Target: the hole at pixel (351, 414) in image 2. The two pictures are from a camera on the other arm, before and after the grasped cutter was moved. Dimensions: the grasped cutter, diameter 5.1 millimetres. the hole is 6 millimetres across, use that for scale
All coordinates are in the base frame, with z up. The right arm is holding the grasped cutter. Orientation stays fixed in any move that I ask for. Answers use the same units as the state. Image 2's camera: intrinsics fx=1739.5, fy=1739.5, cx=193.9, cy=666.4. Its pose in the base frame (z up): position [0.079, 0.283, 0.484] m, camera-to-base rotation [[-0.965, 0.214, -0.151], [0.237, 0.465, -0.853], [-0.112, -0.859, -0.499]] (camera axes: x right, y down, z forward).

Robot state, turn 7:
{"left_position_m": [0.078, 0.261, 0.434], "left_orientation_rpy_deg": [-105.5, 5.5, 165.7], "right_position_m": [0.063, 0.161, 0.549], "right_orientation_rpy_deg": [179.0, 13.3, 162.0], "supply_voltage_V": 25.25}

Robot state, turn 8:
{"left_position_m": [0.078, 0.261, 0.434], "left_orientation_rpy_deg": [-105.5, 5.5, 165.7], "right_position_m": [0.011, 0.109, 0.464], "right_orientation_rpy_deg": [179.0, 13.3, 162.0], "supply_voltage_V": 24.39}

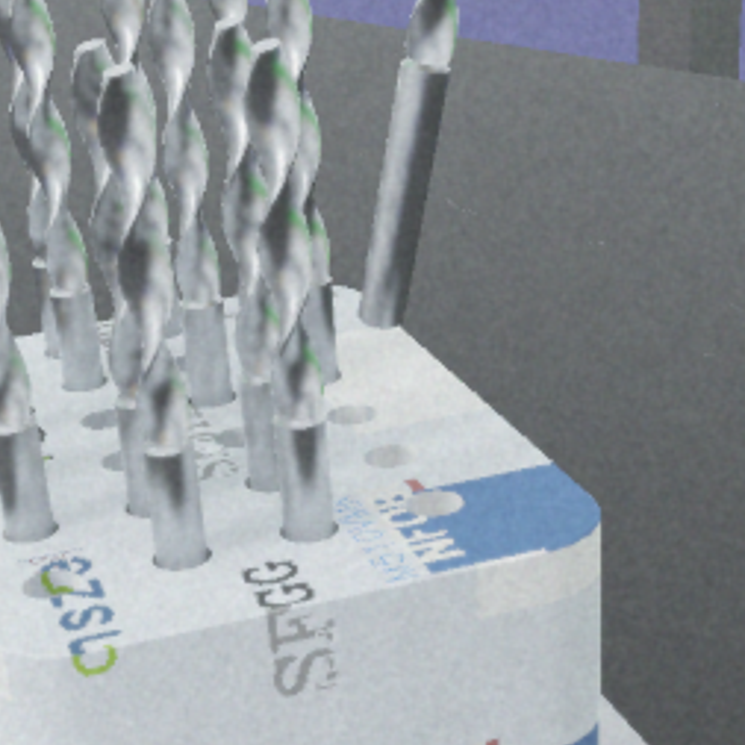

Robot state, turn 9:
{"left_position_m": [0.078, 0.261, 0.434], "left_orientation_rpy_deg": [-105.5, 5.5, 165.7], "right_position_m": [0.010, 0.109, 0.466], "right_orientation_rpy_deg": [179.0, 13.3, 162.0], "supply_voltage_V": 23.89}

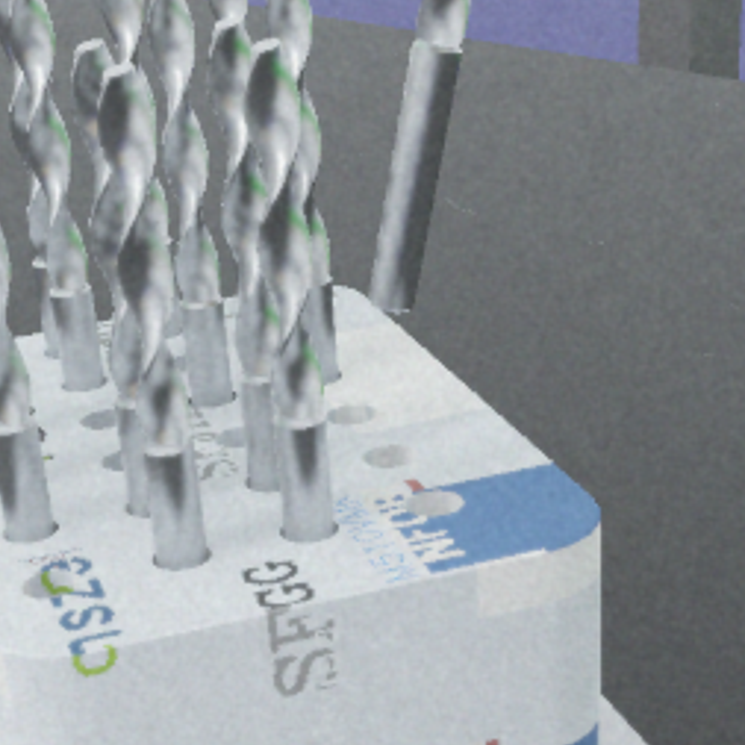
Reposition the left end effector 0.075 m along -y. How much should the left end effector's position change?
[0.000, -0.075, 0.000]
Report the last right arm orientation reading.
[179.0, 13.3, 162.0]
